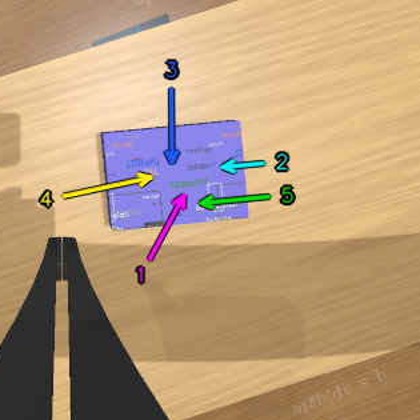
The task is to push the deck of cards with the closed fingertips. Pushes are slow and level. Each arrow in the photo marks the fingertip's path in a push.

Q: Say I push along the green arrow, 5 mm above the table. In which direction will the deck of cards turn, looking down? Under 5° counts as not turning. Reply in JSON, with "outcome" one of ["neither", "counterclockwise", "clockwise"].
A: {"outcome": "clockwise"}
